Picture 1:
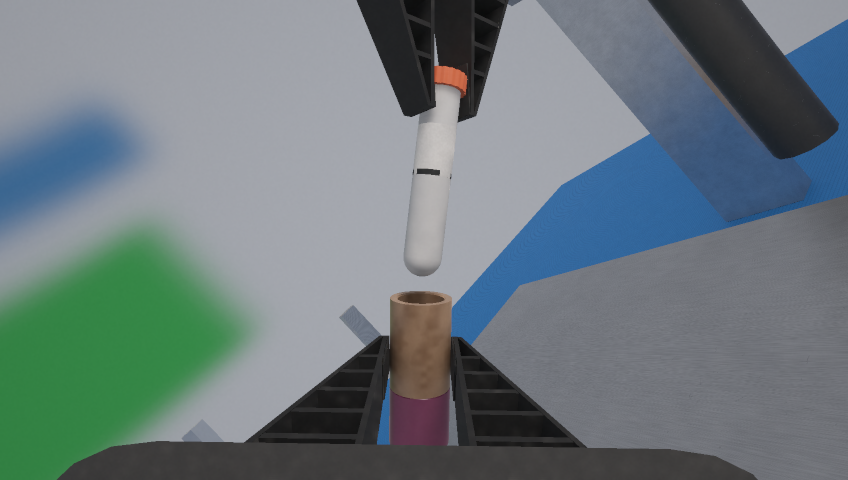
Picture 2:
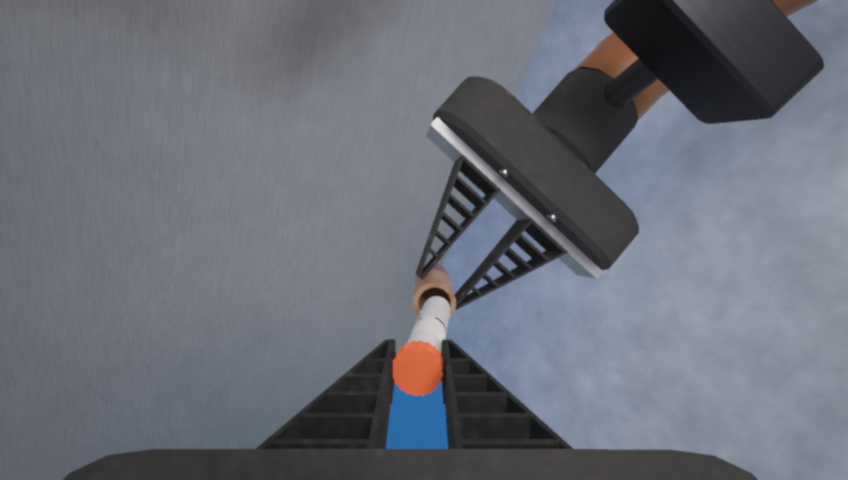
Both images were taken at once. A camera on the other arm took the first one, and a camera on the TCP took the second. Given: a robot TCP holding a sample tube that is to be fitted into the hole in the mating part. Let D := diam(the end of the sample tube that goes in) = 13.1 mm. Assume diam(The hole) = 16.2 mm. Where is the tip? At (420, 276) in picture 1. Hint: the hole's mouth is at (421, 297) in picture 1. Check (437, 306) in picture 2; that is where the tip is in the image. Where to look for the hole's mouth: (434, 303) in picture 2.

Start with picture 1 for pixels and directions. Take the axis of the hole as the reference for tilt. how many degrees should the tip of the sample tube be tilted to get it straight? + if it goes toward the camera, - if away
-5°
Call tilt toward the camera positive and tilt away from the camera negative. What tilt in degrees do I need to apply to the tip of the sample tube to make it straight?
-5°
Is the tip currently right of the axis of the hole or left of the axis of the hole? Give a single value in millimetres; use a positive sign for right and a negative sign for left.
-0.3
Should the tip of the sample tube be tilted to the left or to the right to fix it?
The tip should be tilted to the right.
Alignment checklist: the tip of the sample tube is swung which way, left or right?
left
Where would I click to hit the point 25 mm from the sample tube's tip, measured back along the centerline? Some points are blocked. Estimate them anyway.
(428, 202)
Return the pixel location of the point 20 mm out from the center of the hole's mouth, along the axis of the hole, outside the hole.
(421, 240)
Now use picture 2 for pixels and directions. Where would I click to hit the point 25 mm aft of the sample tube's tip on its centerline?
(432, 324)
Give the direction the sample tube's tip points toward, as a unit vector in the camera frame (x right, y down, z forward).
[0.12, -0.14, 0.98]
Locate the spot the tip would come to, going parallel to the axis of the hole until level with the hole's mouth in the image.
(437, 301)
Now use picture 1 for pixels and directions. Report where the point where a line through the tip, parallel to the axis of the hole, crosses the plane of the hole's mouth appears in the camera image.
(420, 298)
